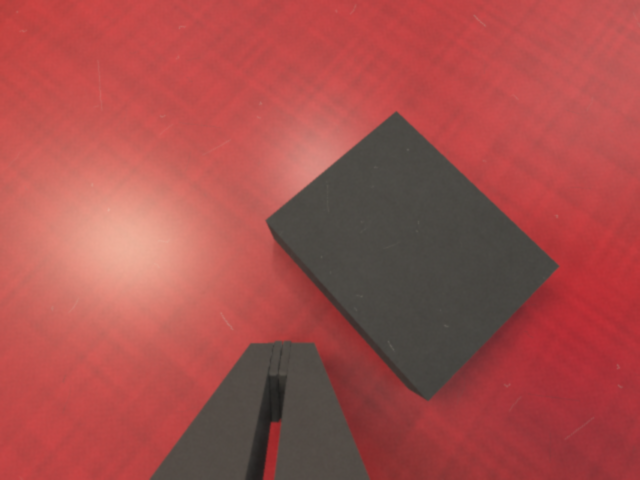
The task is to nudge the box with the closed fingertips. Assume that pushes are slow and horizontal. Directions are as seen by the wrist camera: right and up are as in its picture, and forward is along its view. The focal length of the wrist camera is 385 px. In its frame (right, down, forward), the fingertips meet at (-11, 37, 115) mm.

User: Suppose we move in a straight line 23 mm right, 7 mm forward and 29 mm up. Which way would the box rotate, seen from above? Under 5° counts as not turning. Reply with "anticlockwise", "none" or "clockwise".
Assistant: clockwise

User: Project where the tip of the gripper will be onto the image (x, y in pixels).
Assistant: (358, 265)

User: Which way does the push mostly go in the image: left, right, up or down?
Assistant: up

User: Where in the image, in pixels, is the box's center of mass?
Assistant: (402, 251)

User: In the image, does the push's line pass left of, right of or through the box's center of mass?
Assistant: Left of it
